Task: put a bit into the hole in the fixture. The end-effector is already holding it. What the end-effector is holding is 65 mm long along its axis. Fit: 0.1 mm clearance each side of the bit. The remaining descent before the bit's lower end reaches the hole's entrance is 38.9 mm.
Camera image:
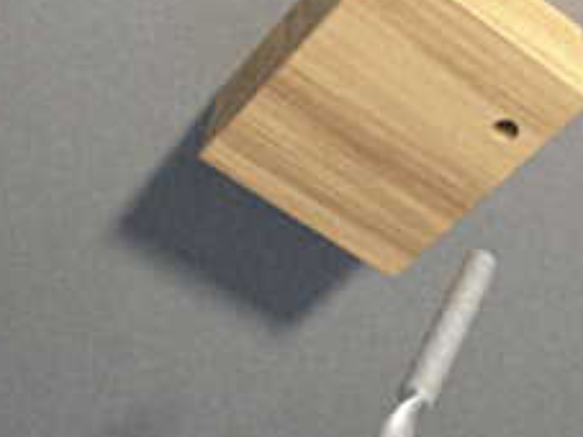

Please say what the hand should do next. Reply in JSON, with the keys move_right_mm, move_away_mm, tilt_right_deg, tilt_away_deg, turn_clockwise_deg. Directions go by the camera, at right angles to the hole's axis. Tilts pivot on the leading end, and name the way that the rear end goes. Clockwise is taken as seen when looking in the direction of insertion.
{"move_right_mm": 4.9, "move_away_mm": 5.4, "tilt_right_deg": 18, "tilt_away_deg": 7, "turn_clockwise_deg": 0}
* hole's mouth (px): [505, 130]
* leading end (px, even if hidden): [481, 260]
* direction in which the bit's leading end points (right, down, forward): [0.36, -0.38, 0.86]
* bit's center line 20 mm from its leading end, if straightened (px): [485, 368]
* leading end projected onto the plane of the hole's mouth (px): [476, 107]
